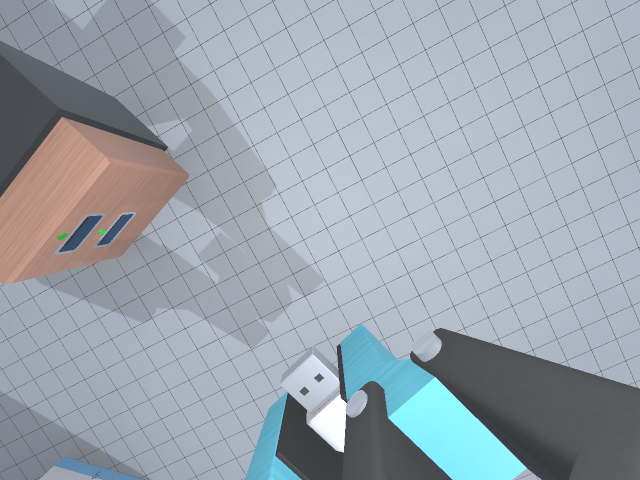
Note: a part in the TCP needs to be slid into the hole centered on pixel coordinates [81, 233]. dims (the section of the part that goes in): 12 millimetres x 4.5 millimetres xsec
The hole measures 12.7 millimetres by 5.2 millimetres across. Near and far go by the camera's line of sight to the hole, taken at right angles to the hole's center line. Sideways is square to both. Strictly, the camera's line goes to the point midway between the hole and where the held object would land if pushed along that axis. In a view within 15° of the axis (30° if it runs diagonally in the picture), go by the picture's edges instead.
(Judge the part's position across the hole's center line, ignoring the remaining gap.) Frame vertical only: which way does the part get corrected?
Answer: Toward the bottom
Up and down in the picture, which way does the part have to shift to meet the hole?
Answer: Down
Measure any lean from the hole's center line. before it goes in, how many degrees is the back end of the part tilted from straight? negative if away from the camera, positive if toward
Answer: -2°
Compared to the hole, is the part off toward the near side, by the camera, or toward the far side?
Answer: Toward the near side, 8.5 mm.
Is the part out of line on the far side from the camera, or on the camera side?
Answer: On the camera side, 8.5 mm.
